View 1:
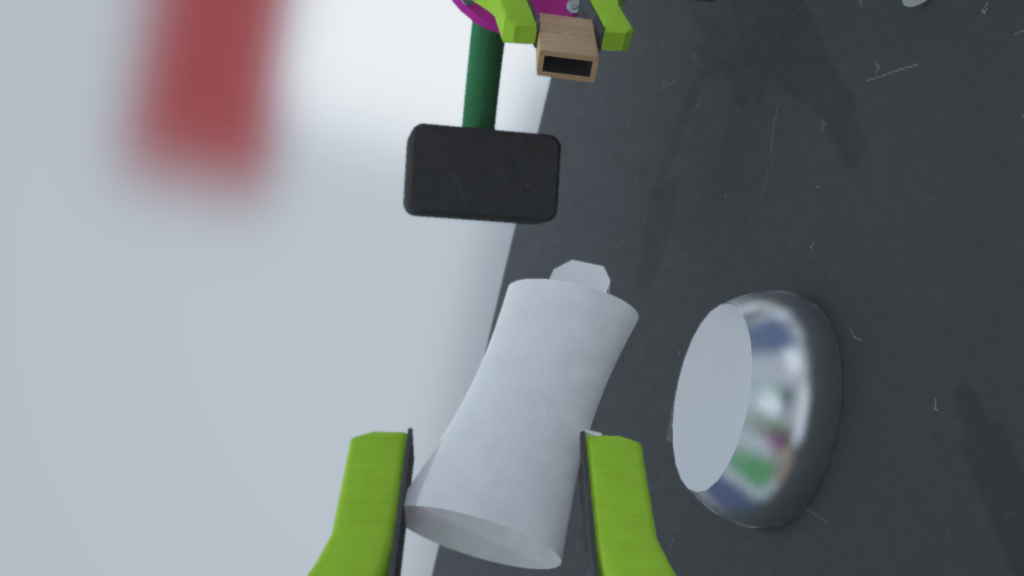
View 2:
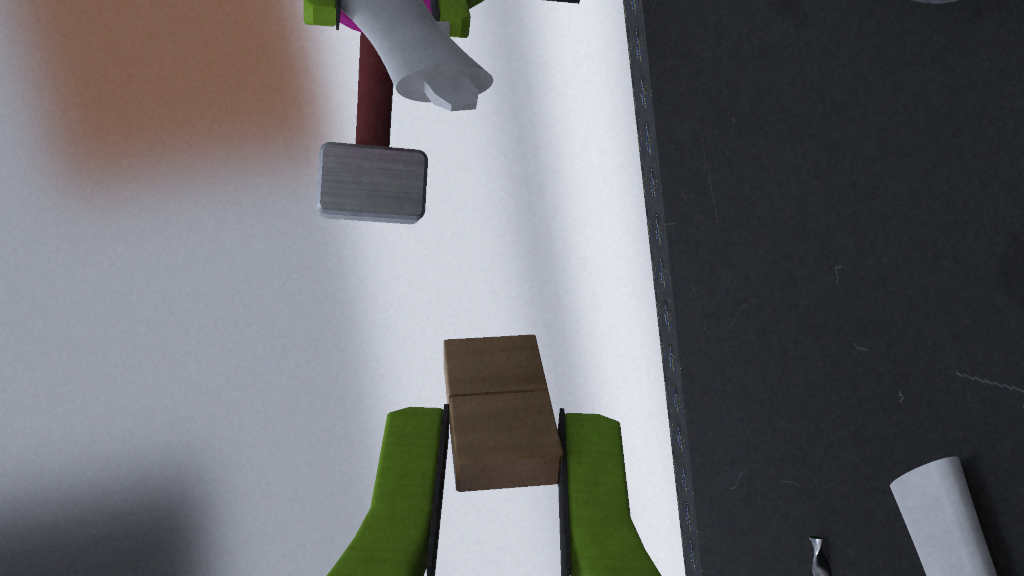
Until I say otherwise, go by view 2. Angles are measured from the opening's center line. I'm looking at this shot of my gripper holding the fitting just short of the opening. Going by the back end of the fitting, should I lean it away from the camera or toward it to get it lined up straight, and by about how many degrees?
Away from the camera, 6°
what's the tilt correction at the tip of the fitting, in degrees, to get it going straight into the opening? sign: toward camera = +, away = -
+6°
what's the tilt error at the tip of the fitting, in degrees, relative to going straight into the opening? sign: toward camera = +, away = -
-6°
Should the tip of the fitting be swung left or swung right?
It should be swung left.
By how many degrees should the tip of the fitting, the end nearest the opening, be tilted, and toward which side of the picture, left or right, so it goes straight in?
16° to the left
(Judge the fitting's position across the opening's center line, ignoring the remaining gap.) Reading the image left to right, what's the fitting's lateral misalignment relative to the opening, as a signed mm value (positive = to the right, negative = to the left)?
+3 mm
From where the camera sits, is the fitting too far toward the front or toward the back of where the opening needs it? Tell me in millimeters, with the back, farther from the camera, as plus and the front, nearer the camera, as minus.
-7 mm
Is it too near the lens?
Yes
